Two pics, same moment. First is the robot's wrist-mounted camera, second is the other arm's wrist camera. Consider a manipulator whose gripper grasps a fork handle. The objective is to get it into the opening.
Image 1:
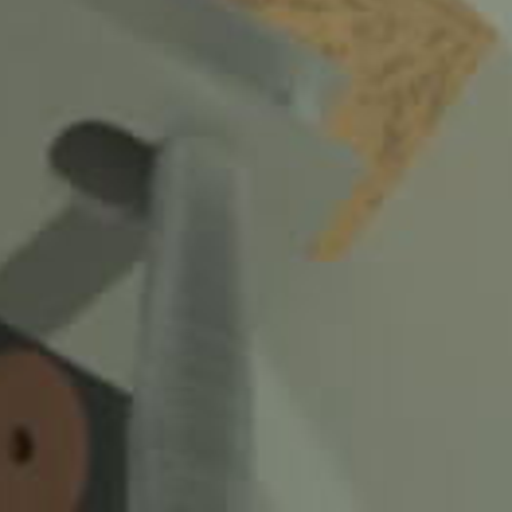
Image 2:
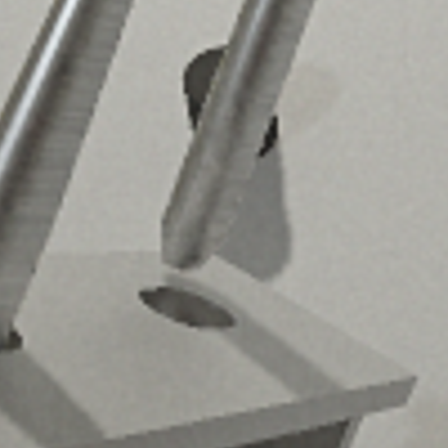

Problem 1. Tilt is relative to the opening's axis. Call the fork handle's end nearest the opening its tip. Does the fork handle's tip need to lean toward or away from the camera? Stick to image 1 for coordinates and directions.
It needs to lean toward the camera.
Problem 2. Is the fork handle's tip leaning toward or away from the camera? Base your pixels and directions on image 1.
It's leaning away from the camera.
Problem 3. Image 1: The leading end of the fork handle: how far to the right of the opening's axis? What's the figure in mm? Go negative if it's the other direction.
9
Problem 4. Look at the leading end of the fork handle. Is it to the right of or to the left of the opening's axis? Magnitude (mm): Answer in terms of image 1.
9 mm right
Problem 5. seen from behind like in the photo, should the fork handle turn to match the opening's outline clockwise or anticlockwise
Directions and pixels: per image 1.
clockwise
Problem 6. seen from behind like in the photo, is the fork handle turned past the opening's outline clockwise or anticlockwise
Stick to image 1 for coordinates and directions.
anticlockwise
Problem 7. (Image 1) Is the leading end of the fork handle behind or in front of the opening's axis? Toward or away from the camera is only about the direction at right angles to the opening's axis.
In front
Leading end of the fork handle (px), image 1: [200, 157]
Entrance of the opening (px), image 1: [106, 172]
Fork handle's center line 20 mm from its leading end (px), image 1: [197, 263]
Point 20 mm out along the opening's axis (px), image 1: [93, 285]
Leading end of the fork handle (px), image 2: [181, 263]
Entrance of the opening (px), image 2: [187, 308]
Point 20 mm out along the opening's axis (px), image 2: [259, 134]
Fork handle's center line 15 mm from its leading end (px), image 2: [227, 139]
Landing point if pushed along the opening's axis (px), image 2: [175, 277]
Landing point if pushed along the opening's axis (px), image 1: [201, 149]
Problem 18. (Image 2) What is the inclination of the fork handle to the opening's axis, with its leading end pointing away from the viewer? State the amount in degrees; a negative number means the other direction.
1
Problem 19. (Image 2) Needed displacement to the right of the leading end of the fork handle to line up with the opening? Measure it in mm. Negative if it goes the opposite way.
3
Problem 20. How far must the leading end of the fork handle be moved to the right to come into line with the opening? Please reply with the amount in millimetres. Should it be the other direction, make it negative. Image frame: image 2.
3
